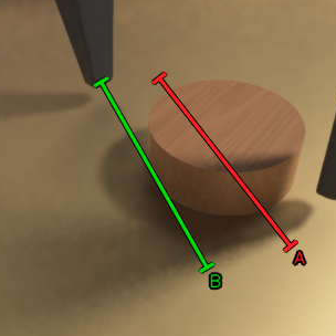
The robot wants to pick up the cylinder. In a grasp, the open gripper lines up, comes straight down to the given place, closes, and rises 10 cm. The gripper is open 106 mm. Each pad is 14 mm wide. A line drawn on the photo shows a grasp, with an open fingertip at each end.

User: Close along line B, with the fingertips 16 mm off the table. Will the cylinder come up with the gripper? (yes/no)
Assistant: no
